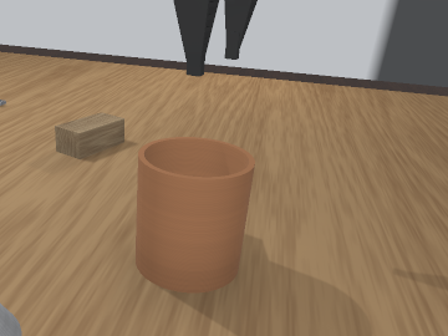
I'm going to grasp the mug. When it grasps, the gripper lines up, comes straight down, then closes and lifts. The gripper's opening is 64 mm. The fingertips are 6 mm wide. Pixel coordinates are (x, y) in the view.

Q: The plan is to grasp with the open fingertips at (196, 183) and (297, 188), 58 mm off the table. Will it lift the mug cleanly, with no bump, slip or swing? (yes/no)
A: yes
